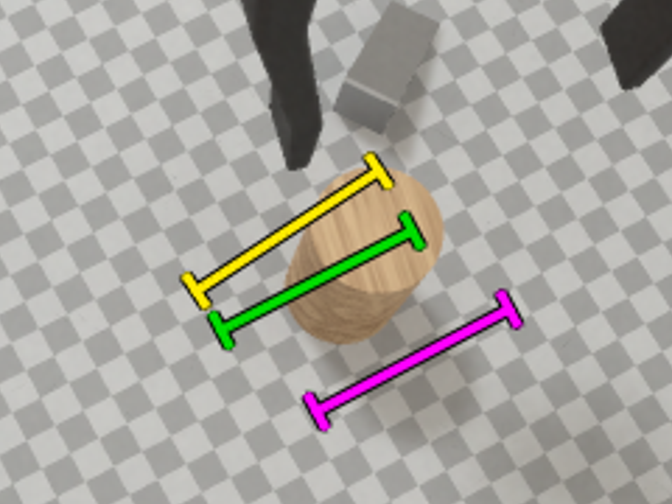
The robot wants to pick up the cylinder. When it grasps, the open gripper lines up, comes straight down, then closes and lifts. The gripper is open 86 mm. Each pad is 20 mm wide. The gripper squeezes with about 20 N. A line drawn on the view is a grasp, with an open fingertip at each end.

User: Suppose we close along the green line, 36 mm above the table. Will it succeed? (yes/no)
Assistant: yes
